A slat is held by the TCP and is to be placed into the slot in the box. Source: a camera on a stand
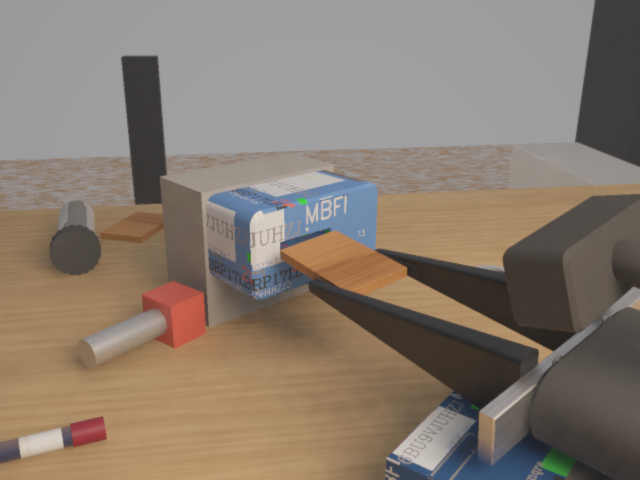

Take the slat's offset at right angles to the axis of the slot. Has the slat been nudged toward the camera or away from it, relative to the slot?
Toward it

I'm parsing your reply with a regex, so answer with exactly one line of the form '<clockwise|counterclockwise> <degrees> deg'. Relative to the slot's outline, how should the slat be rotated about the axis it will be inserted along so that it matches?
clockwise 6 deg

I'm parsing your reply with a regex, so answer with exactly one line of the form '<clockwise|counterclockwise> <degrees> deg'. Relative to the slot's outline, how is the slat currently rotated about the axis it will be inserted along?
counterclockwise 6 deg

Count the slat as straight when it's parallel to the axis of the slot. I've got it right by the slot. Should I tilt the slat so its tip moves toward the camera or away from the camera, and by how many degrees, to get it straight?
Tip toward the camera, 4°

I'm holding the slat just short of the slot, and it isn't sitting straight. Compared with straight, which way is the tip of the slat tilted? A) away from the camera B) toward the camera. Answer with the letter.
A

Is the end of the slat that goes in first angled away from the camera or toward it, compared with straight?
away

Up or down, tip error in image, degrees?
Up 5°
